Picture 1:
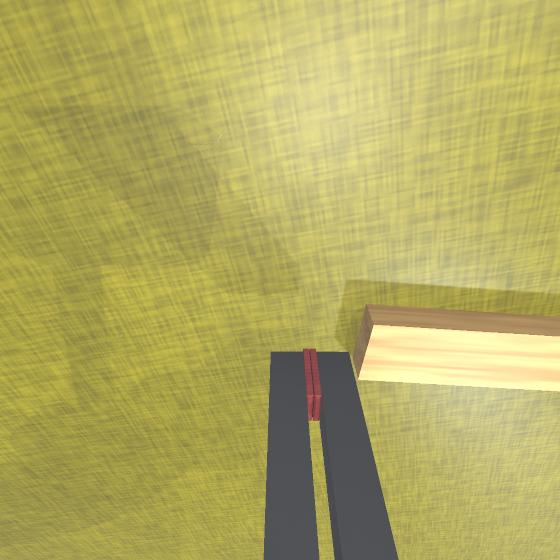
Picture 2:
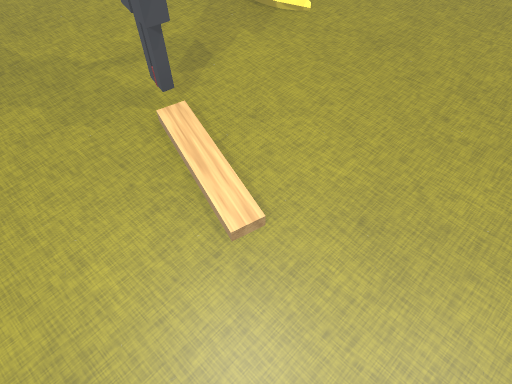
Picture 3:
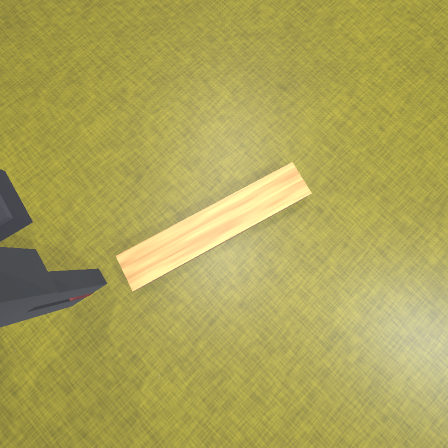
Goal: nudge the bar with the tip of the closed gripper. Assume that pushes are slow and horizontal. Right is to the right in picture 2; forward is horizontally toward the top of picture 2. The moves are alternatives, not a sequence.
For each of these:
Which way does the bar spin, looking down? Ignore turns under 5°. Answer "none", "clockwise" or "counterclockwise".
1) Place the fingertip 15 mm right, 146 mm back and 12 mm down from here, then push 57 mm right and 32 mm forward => counterclockwise
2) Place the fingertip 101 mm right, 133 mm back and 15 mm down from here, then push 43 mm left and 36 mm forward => clockwise
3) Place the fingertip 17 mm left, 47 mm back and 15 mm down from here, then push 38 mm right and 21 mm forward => clockwise
